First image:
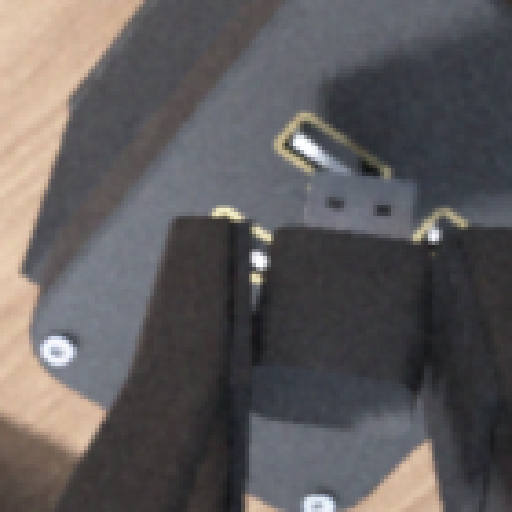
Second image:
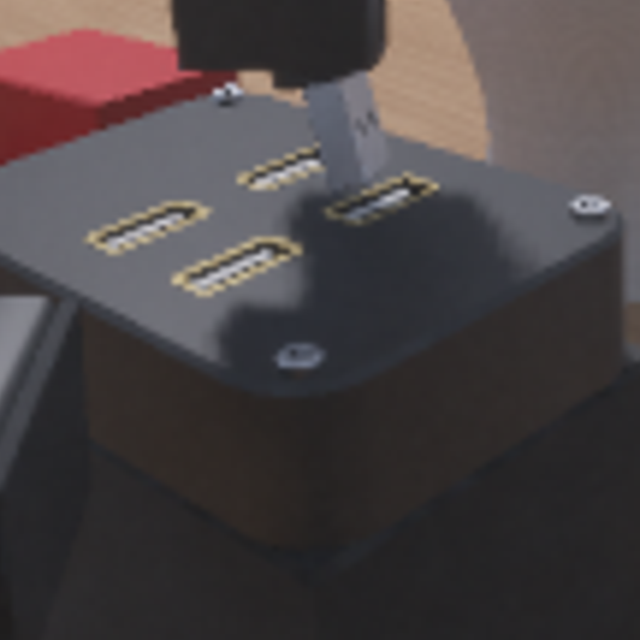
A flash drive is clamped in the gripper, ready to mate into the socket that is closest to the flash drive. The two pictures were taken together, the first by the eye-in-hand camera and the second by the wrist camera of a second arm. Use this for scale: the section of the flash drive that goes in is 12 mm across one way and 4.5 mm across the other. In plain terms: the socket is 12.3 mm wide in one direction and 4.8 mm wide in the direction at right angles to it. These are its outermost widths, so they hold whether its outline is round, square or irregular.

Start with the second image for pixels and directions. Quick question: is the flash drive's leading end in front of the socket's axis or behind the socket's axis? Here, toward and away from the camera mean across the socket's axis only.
In front
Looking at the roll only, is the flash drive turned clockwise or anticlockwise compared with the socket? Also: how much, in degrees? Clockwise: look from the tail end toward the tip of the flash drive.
Anticlockwise, 35.0°
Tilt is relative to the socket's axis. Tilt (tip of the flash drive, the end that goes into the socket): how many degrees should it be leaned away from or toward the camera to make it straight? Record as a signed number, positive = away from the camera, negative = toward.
12.1°
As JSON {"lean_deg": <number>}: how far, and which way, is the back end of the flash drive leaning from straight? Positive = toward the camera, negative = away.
{"lean_deg": -12.1}
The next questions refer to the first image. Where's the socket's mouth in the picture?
(332, 159)
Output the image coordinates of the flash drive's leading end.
(363, 188)
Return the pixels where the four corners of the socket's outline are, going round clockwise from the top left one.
(304, 116), (385, 173), (360, 200), (279, 145)
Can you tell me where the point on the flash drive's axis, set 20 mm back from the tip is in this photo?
(342, 314)
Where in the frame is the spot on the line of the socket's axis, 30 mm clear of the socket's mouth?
(349, 301)
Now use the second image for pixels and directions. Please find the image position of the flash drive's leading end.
(361, 176)
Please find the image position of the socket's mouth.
(382, 199)
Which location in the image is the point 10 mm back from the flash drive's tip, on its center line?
(337, 90)
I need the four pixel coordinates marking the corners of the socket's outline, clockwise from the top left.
(328, 211), (405, 178), (434, 187), (357, 222)
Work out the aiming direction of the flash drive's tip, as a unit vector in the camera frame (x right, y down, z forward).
[0.25, 0.95, 0.19]
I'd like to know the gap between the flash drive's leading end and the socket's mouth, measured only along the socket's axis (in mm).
4.3 mm
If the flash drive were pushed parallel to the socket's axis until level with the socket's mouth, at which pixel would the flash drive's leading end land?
(363, 211)
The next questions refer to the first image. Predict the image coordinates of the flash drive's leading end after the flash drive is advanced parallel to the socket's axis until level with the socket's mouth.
(360, 171)
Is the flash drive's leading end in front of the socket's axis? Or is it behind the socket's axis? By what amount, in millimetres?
Behind, 2.1 mm
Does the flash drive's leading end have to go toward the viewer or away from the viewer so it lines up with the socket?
Toward
